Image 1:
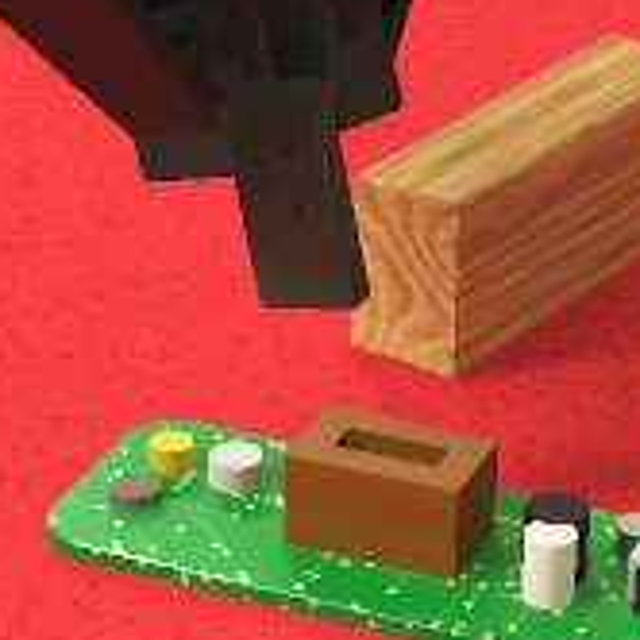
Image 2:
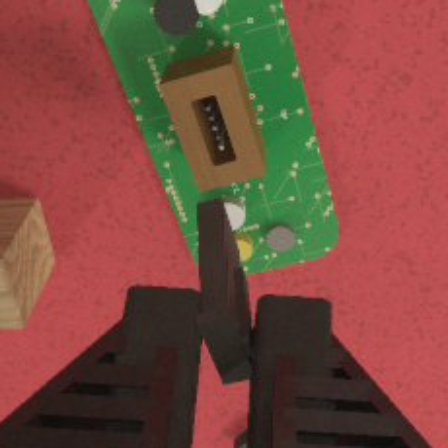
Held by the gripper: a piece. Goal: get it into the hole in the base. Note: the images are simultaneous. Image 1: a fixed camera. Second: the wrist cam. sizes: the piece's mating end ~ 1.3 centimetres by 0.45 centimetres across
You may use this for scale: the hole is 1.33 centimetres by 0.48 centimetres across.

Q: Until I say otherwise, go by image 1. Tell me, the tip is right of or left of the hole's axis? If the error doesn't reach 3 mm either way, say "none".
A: left
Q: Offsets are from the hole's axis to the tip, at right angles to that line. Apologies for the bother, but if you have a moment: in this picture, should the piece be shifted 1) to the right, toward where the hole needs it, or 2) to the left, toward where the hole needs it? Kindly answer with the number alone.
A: 1
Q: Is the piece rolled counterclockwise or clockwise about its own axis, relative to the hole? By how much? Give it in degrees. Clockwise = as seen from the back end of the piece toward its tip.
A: clockwise, 3°
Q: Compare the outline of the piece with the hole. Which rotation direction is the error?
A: Clockwise
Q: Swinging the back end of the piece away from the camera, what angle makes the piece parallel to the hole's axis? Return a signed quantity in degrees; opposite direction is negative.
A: -2
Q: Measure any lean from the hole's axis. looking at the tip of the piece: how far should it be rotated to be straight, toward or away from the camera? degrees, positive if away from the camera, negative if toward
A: +2°
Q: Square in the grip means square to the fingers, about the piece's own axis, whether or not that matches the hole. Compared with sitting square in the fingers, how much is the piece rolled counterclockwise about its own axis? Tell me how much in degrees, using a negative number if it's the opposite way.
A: 17
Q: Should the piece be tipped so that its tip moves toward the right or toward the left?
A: Its tip should move toward the left.
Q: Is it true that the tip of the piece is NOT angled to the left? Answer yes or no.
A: yes
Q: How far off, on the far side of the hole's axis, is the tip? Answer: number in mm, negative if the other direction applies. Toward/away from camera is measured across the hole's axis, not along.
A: 5.6
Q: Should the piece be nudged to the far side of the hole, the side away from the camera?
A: No
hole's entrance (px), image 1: (391, 447)
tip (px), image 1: (315, 301)
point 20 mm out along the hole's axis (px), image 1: (395, 297)
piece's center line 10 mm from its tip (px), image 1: (300, 225)
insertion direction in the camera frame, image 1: [-0.02, 0.92, 0.40]
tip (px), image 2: (218, 227)
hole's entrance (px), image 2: (214, 131)
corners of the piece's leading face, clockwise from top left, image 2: (195, 202), (221, 196), (240, 251), (215, 257)
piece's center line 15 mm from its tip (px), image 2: (223, 290)
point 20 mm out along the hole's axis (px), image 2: (206, 180)
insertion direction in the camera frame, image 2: [0.01, -0.56, 0.83]
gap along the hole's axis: 16.4 mm
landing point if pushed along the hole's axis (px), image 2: (223, 184)
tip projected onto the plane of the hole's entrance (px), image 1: (314, 423)
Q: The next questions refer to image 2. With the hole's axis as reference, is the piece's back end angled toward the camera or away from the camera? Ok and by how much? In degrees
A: away, 9°
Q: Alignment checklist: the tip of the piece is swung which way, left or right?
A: left
